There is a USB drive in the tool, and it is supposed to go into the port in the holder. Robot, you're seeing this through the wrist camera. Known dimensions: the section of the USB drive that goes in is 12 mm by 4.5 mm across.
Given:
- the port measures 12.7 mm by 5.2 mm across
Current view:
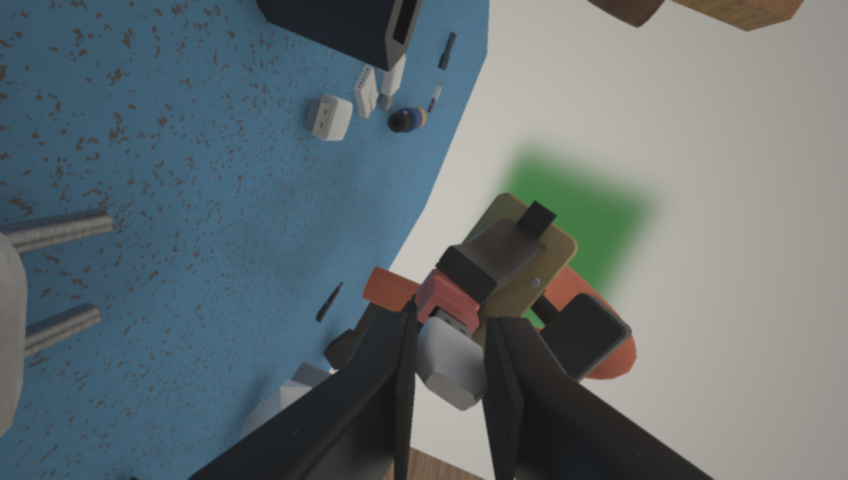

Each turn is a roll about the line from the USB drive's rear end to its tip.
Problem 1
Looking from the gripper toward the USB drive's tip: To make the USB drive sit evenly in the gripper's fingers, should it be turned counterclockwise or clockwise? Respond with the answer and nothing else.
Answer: counterclockwise
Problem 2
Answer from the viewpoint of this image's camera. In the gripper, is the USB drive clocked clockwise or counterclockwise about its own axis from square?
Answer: clockwise
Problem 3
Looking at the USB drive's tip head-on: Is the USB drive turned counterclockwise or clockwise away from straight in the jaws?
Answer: counterclockwise
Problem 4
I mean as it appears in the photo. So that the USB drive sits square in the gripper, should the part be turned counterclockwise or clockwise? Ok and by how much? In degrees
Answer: counterclockwise, 32°
